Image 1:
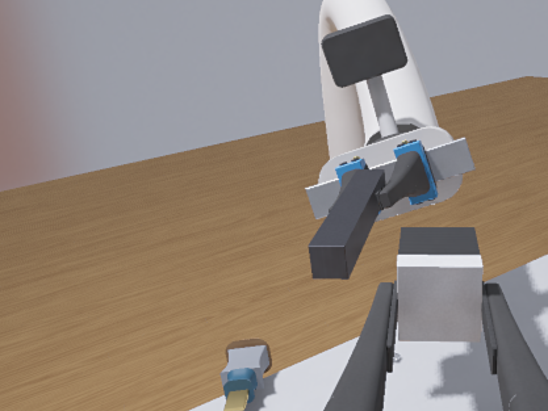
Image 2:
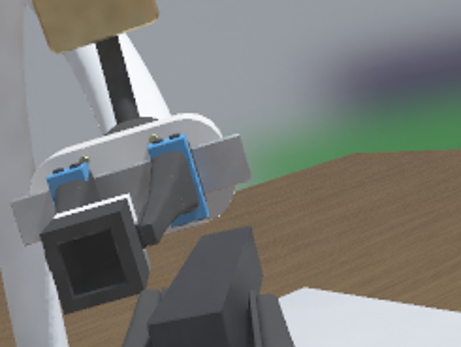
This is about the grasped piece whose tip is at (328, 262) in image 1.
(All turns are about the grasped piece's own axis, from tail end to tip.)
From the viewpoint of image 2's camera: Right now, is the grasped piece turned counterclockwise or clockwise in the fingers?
Counterclockwise

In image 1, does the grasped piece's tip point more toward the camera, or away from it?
Toward

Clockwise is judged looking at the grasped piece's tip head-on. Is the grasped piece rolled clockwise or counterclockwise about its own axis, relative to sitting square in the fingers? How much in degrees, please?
15.0 degrees clockwise

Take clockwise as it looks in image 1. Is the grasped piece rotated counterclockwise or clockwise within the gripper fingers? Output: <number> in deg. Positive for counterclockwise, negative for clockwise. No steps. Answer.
-15.0
